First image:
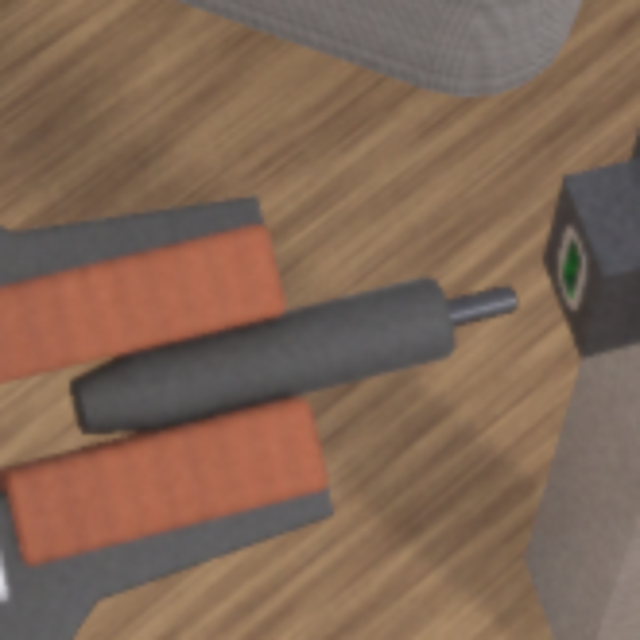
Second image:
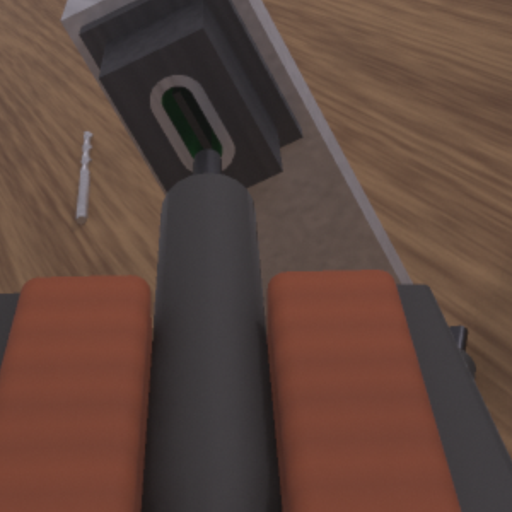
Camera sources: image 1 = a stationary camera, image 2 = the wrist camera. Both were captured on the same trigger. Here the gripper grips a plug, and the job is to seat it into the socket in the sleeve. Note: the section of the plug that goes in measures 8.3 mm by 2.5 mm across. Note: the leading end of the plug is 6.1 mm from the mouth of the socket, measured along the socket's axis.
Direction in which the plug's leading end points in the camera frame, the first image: [0.96, -0.21, 0.19]
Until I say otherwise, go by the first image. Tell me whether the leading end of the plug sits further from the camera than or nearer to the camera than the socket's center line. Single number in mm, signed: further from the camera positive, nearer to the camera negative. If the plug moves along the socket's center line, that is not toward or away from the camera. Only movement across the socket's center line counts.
3
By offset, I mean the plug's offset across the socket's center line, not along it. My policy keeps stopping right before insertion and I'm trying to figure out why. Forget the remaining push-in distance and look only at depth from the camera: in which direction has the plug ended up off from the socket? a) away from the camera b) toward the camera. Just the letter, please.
a
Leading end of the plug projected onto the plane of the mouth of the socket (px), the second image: (207, 154)
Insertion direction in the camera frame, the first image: [0.96, -0.21, 0.19]
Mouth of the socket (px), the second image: (192, 125)
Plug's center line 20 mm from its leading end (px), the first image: (304, 349)
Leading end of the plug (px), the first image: (507, 299)
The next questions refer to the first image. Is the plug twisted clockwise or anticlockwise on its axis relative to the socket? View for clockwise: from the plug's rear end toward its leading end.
Clockwise
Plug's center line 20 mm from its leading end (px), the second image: (209, 347)
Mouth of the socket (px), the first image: (572, 268)
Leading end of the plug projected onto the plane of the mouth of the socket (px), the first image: (567, 283)
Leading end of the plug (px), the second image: (207, 189)
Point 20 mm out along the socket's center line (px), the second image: (190, 256)
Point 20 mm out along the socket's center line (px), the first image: (369, 319)
